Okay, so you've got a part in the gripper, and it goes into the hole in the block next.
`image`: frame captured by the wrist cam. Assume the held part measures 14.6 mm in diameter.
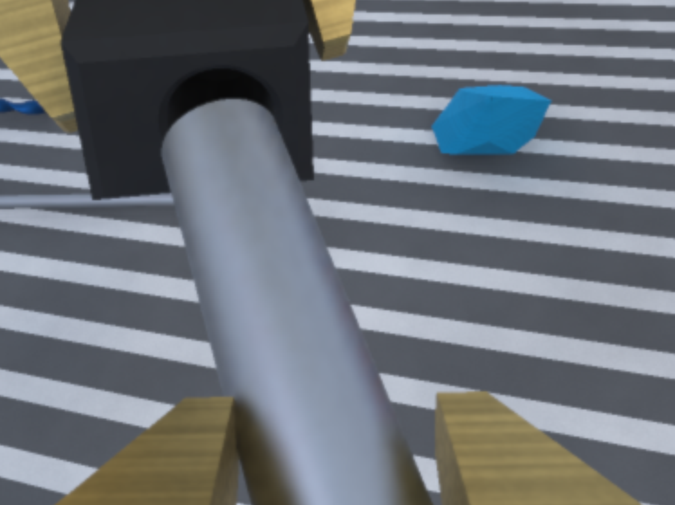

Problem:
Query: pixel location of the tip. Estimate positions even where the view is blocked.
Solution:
(220, 143)

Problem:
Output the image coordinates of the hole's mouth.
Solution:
(221, 119)

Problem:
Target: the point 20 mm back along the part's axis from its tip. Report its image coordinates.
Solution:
(265, 276)

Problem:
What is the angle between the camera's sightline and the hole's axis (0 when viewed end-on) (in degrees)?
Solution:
32

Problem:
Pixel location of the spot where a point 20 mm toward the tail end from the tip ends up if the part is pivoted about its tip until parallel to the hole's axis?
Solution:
(223, 252)

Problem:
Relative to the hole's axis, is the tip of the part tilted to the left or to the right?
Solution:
Left

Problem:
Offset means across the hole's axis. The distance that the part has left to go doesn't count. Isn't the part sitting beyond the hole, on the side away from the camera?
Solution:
No

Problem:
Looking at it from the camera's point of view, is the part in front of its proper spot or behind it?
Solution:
front

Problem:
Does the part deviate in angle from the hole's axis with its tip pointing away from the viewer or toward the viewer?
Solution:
Toward

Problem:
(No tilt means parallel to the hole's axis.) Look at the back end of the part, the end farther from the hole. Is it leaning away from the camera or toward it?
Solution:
Away
